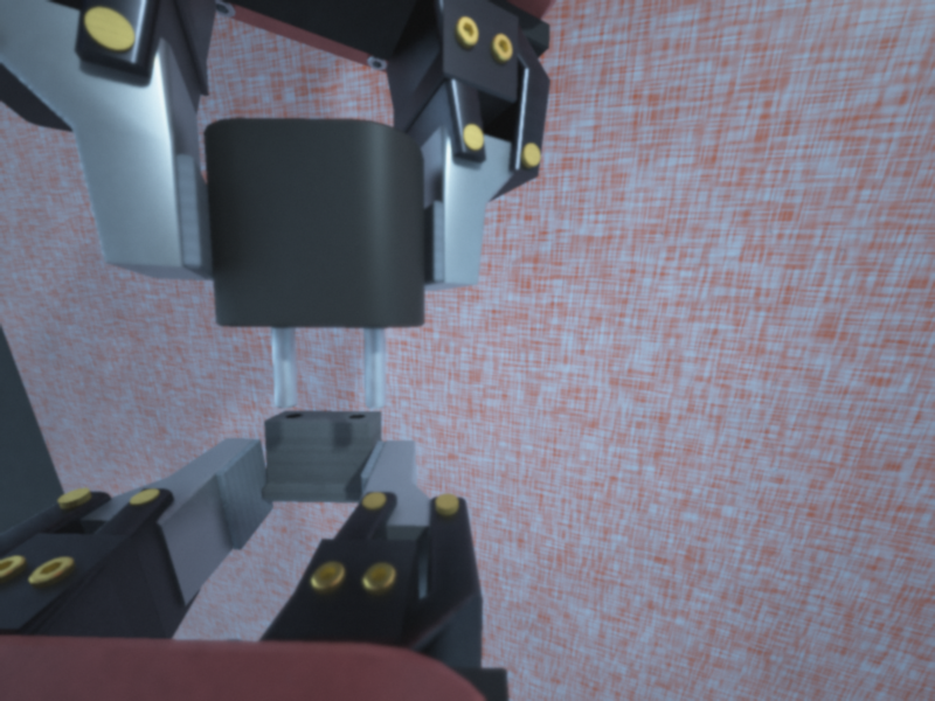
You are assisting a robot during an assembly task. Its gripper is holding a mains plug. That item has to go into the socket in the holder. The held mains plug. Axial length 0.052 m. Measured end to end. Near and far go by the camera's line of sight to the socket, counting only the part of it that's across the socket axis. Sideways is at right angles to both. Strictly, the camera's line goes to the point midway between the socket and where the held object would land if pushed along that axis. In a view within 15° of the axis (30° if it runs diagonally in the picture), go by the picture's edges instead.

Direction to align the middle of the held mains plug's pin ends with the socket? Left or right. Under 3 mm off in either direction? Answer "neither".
neither

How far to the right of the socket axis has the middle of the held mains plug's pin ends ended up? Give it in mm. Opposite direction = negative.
1.4

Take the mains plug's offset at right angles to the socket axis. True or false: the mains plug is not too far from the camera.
True

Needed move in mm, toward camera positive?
-32.3 mm

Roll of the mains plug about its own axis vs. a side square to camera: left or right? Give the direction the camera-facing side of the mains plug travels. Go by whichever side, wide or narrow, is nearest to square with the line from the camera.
Left

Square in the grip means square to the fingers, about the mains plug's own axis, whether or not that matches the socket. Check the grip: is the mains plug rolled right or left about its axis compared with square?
Left

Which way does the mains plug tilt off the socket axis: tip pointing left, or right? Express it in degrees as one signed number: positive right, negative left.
0
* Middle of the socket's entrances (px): (325, 416)
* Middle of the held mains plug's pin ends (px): (331, 406)
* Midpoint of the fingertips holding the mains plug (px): (326, 281)
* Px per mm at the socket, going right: 3.6
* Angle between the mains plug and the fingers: 0 deg
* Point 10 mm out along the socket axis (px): (324, 383)
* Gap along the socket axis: 10.8 mm
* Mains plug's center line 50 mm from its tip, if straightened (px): (323, 160)
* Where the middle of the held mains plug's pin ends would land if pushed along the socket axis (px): (333, 455)
